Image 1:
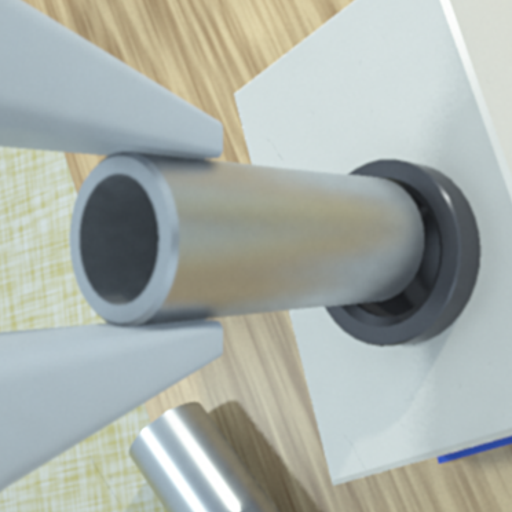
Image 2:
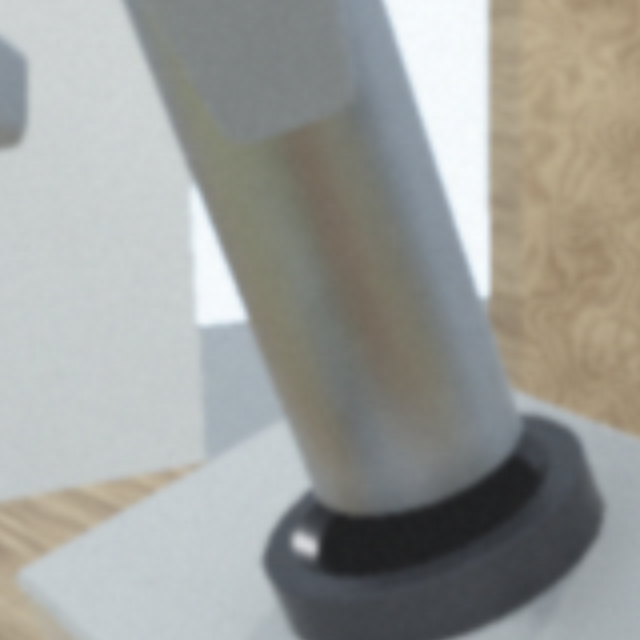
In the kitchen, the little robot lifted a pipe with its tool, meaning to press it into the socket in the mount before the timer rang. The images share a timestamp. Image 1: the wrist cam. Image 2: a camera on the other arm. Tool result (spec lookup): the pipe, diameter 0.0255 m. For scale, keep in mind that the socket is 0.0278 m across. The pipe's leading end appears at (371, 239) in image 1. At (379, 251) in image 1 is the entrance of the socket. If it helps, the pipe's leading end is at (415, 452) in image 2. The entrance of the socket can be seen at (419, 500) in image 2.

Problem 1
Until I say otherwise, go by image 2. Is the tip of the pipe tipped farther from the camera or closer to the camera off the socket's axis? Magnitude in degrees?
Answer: farther, 3 degrees
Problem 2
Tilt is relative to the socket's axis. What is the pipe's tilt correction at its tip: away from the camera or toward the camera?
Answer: The tip needs 3° toward the camera.
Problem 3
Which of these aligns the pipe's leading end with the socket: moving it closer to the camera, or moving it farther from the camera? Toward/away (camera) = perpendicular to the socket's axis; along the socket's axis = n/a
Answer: closer
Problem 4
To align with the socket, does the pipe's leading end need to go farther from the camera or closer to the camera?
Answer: closer
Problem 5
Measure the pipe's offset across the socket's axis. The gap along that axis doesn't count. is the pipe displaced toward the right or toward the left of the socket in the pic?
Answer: toward the right
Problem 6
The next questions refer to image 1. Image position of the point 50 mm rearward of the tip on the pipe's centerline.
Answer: (182, 239)
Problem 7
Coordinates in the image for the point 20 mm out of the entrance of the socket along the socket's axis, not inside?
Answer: (315, 247)
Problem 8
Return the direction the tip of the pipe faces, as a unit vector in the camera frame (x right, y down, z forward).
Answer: [0.61, 0.00, 0.79]
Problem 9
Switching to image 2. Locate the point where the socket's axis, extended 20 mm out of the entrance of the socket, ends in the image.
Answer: (358, 350)
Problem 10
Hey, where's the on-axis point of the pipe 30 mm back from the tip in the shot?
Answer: (333, 221)
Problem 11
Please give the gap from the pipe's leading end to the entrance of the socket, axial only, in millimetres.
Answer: 4.8 mm
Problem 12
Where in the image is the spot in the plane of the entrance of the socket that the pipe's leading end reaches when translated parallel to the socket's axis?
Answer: (430, 486)
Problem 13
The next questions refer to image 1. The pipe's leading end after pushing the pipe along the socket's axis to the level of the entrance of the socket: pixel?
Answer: (385, 240)
